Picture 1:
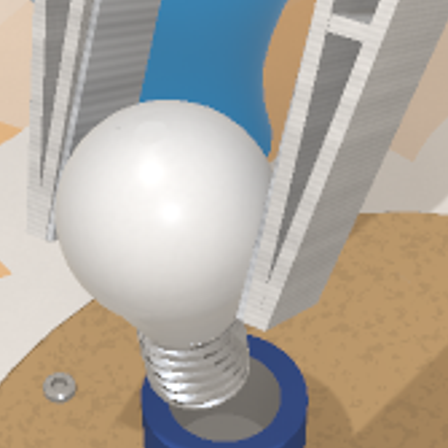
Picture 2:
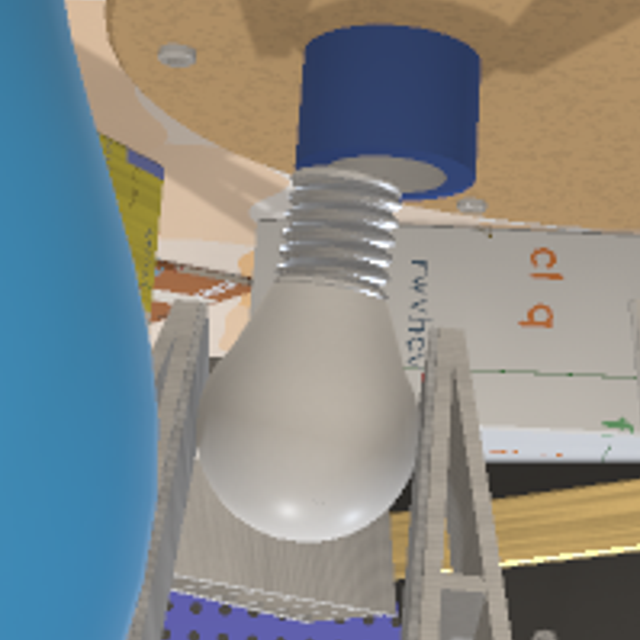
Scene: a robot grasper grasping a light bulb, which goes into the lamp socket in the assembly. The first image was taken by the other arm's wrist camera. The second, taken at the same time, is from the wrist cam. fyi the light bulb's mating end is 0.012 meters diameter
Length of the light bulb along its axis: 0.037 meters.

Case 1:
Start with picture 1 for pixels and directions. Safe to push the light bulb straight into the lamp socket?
Not yet. Swing the light bulb's back end 6° to the right, pivoting on its leading end. Shift the light bulb 3 mm to the right and 3 mm toward the viewer. Then push it straight in.
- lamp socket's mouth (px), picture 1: (224, 395)
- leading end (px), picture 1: (199, 370)
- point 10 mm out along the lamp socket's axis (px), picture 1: (224, 338)
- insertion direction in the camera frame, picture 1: [0.08, 0.66, 0.75]
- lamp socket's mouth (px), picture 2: (385, 175)
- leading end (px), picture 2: (348, 180)
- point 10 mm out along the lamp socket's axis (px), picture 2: (379, 268)
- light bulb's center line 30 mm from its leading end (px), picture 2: (301, 470)
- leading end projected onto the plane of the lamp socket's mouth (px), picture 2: (348, 170)
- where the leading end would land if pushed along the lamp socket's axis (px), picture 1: (199, 376)
